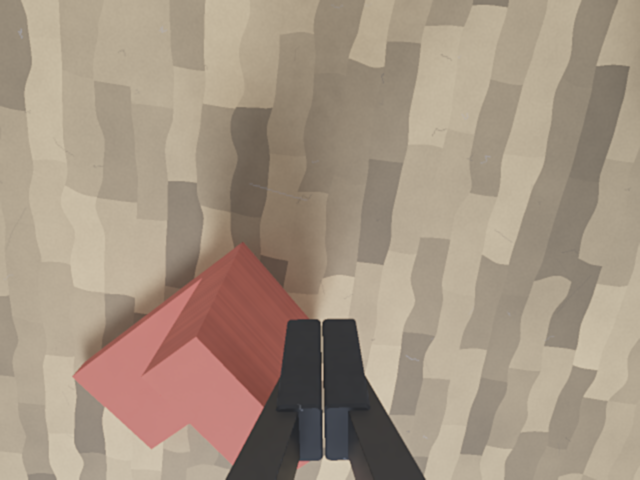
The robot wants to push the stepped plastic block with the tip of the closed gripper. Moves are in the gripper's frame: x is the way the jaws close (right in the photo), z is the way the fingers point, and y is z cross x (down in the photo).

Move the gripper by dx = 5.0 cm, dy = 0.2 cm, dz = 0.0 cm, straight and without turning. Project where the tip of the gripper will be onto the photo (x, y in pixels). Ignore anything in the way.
[517, 344]

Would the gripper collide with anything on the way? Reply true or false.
false

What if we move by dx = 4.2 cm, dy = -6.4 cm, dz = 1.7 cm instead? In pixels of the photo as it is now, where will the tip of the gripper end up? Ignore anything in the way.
[487, 74]

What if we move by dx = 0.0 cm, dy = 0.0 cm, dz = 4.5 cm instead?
[320, 274]

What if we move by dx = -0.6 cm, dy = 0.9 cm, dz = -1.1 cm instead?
[299, 396]

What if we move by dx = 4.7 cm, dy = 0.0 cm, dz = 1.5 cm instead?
[486, 308]

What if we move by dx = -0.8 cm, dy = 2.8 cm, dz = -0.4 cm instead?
[294, 443]
